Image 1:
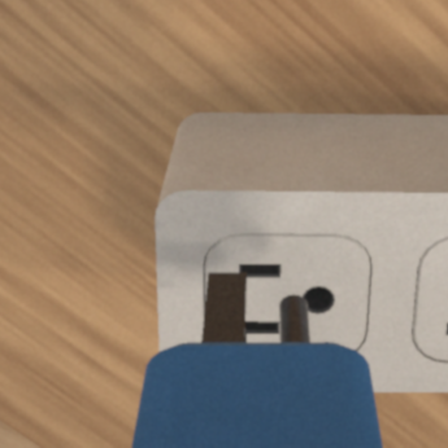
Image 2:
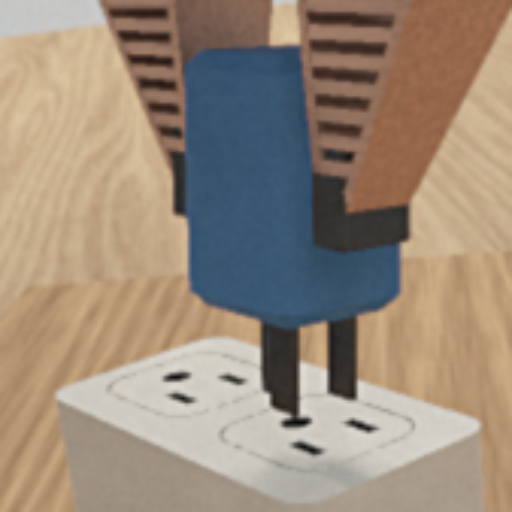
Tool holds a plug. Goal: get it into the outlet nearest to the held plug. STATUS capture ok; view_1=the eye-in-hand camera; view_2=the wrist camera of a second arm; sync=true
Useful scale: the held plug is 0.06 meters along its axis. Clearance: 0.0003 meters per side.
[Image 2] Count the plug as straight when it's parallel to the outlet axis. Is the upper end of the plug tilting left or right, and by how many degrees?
Right, 5 degrees
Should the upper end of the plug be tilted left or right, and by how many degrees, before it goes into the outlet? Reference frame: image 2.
Left, 5 degrees
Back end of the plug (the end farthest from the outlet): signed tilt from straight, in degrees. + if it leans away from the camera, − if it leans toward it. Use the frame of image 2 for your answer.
4°
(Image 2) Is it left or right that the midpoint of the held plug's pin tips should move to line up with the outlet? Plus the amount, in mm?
3.1 mm right
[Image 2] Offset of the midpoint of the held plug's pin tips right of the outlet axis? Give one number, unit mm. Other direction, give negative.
-3.1
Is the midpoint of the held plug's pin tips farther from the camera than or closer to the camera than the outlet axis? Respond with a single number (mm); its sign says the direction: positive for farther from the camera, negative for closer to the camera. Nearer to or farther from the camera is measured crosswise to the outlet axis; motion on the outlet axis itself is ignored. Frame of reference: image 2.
-9.0
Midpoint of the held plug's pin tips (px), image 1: (258, 303)
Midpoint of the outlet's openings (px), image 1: (286, 299)
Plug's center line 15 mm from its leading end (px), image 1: (257, 386)
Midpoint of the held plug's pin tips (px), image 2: (295, 399)
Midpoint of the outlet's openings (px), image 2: (316, 429)
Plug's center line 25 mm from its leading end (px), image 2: (293, 258)
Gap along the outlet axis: 9.9 mm
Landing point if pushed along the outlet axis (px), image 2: (301, 451)
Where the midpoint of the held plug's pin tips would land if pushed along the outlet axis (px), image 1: (259, 263)
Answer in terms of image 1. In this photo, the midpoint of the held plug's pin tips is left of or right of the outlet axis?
Left
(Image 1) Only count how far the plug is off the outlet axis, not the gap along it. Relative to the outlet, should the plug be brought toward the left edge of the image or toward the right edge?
It should be brought toward the right edge.
